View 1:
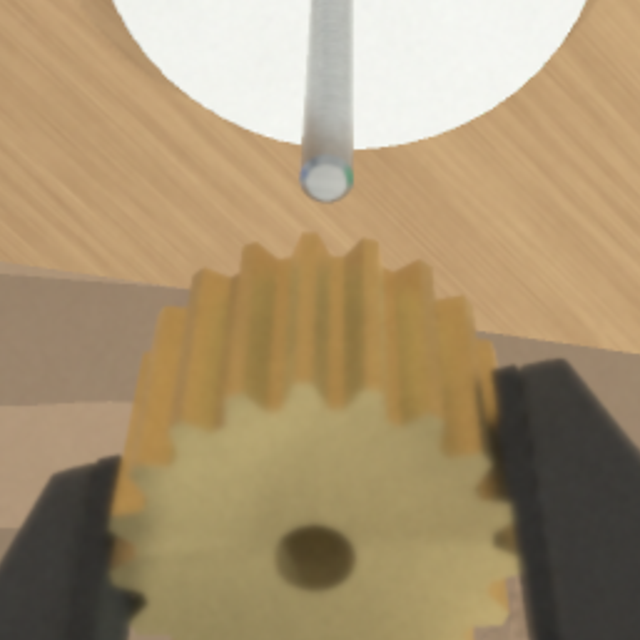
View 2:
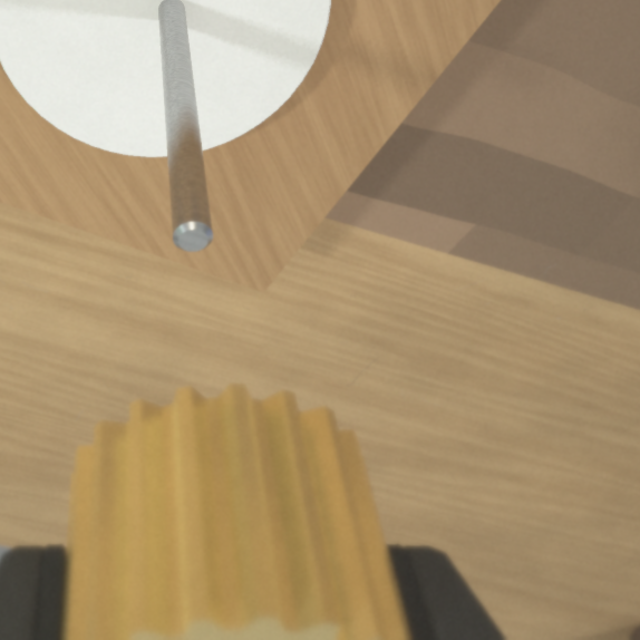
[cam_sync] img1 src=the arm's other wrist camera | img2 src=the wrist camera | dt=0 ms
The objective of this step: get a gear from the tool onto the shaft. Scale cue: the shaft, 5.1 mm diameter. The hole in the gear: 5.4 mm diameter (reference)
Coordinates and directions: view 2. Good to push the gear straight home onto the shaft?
Yes. It's lined up and straight, so guide it straight on.
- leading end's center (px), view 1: (319, 390)
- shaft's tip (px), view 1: (326, 182)
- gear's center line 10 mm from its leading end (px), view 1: (317, 473)
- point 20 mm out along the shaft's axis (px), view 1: (323, 296)
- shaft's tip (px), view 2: (193, 240)
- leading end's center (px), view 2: (216, 474)
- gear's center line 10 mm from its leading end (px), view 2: (225, 579)
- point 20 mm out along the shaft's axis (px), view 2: (204, 364)
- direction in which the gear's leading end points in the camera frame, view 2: [0.00, -0.66, 0.75]
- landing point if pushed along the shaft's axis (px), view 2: (193, 240)
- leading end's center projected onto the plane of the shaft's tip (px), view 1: (325, 182)
